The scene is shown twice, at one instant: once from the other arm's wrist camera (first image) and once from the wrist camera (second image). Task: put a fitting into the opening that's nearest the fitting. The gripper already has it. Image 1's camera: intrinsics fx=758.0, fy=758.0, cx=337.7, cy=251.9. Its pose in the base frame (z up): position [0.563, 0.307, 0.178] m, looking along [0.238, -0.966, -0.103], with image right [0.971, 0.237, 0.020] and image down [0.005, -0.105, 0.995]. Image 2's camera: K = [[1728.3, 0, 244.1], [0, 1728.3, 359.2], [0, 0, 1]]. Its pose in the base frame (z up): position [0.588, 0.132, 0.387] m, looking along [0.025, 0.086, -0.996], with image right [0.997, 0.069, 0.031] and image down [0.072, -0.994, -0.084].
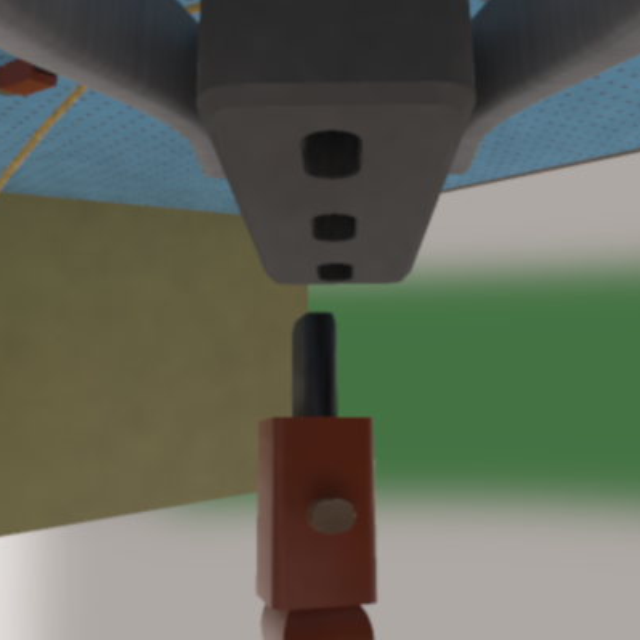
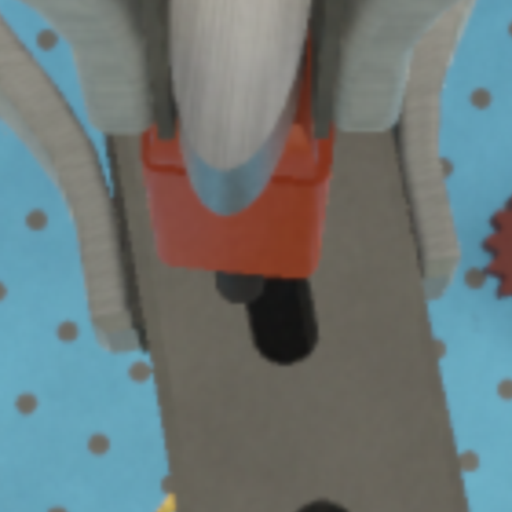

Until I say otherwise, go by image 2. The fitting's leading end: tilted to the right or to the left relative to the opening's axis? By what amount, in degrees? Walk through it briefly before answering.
Leading end at (244, 244)
50 mm back along its center line: (243, 85)
If it were straight, that would be at (243, 85)
The difference has a component of 0.0 px to the right
At about 10.5 px/mm, that's 0.0 / 10.5 = 0.0 mm
Its back end leans asin(0.0 / 50) = 0° that way
So: 0°
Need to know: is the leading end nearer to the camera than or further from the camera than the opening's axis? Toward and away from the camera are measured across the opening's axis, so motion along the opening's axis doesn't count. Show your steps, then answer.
Image 2: leading end at (244, 244), opening at (277, 295)
Image 1: leading end at (313, 318), opening at (334, 228)
Let g be the gap along the axis, d the offset away from image 2's camera, and s the offset to the right in image 2
s ≈ -4.5 mm
In image 2 it looks 6.0 mm out along the axis: 0.28 g + 0.96 d + 0.03 s = 6.0
In image 1 it looks 17.1 mm out along the axis: 0.96 g - 0.28 d + 0.06 s = 17.1
Solving: g = 18.4 mm, d = 1.0 mm
So: further
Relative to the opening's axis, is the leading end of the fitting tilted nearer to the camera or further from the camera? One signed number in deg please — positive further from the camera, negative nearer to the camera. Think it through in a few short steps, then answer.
If it were straight, the fitting would be seen about 18° from end-on
It's seen about 18° from end-on
Its back end leans 18 - 18 = 0°
So: 0
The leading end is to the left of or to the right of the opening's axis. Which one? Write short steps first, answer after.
Leading end at (244, 244), opening at (277, 295)
Gap along the axis ≈ 18.5 mm
Pushed straight in, it lands at (244, 286)
Its miss has a component of 33.6 px to the left
Scale that way ≈ 7.48 px/mm
Offset = 33.6 / 7.48 = 4.5 mm
So: left
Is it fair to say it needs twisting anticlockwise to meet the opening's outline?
Yes
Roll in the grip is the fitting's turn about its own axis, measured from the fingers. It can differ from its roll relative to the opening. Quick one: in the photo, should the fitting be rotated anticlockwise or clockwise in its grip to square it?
It should be rotated anticlockwise in its grip.
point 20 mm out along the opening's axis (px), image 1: (335, 327)
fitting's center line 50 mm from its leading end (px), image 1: (314, 601)
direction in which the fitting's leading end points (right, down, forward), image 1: [-0.01, -0.97, 0.26]
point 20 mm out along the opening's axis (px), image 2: (280, 250)
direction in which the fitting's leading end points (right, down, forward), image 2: [0.00, 0.24, 0.97]
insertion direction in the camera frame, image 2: [0.00, 0.24, 0.97]
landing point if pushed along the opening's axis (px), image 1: (312, 226)
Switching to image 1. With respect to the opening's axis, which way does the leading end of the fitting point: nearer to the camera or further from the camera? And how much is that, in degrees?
0°
